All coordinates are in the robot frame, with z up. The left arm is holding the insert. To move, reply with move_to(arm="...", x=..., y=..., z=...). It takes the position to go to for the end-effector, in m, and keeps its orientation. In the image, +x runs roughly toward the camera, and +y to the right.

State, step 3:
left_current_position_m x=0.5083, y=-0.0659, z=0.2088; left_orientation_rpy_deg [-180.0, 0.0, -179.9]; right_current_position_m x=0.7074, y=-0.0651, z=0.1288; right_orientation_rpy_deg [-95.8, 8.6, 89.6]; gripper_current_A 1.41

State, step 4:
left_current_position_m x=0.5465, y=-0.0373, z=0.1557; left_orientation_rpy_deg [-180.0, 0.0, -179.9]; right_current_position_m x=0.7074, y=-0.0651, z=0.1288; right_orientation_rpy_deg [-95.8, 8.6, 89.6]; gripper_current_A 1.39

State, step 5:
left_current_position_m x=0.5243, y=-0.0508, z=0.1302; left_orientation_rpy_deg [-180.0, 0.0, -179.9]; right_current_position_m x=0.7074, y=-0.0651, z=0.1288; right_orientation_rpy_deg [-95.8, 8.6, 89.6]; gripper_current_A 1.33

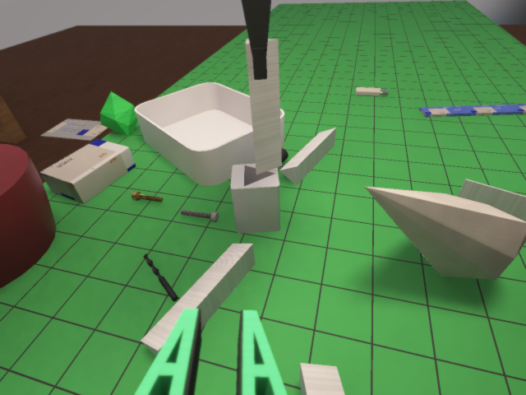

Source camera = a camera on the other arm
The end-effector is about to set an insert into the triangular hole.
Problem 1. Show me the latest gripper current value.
1.33 A
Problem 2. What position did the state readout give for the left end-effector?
x=0.5243, y=-0.0508, z=0.1302
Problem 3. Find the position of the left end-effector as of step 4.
x=0.5465, y=-0.0373, z=0.1557
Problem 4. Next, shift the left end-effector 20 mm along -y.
move_to(arm="left", x=0.5243, y=-0.0708, z=0.1302)
